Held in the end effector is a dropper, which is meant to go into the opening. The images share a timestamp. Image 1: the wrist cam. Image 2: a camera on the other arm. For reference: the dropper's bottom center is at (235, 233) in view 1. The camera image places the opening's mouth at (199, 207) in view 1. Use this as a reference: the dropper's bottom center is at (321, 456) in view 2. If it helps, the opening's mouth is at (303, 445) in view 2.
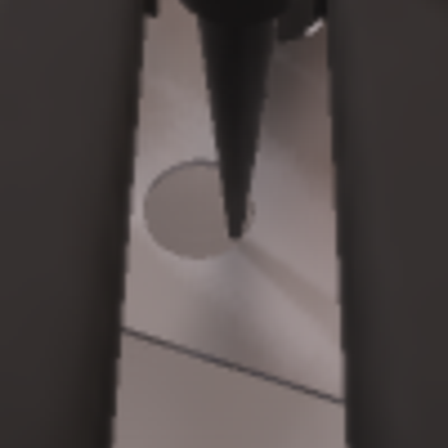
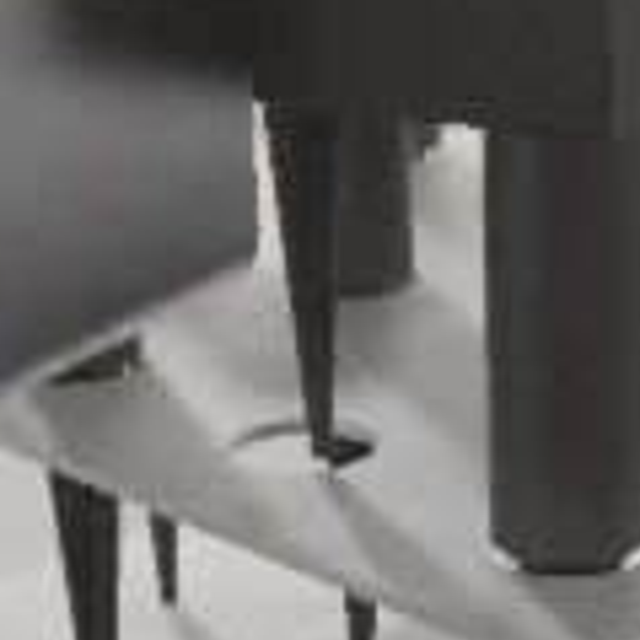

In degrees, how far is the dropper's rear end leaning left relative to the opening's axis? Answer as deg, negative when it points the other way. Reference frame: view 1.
+0.3
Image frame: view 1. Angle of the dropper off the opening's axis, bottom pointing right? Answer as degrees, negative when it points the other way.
+0.3
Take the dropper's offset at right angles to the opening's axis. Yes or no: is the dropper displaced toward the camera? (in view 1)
Yes
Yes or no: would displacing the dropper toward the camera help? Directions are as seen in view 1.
No
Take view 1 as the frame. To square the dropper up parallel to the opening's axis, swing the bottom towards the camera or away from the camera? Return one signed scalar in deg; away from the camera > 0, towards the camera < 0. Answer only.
-0.8
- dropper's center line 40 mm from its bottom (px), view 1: (237, 25)
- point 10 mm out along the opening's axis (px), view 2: (298, 341)
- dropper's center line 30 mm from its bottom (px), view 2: (303, 131)
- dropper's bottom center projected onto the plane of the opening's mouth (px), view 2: (321, 467)
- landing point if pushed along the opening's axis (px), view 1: (235, 238)
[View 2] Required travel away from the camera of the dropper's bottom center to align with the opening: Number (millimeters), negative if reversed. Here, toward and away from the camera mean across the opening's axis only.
+6
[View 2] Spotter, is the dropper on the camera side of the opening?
Yes
